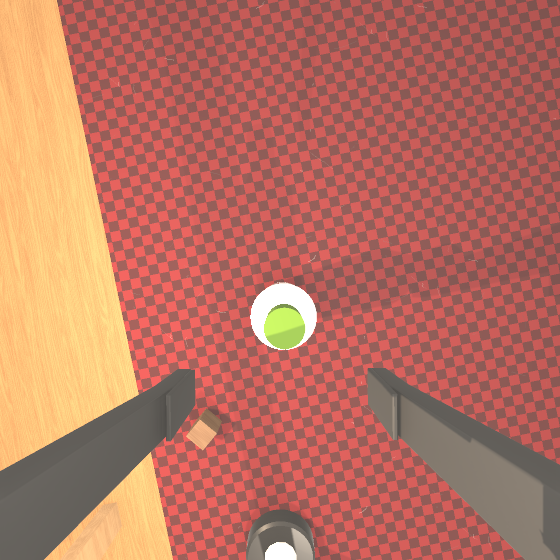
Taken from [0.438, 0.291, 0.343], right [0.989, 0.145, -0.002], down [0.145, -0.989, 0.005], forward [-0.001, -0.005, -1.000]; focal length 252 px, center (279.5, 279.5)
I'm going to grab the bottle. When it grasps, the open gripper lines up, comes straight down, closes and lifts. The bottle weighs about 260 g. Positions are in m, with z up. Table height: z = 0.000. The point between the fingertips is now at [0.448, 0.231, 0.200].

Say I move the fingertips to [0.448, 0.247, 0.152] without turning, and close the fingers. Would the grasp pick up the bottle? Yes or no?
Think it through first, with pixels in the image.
Open fingertips: [220, 339] and [349, 338]
Their height above the table: 0.152 m
Way in: clear.
The fingers overlap it by 0.022 m from their tips.
Width at the pads: 0.026 m
Once gripped, the pads press on it about 10° from head-on.
Weight: about 260 g
Center of mass: [283, 309], 0.009 m horizontally from the middle of where it's gripped
The pads can hold that.
Answer: Yes

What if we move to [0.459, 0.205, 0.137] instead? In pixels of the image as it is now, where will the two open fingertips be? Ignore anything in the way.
[230, 387] and [350, 386]

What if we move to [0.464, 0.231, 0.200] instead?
[223, 391] and [395, 389]

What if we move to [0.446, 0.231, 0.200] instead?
[192, 386] and [364, 385]
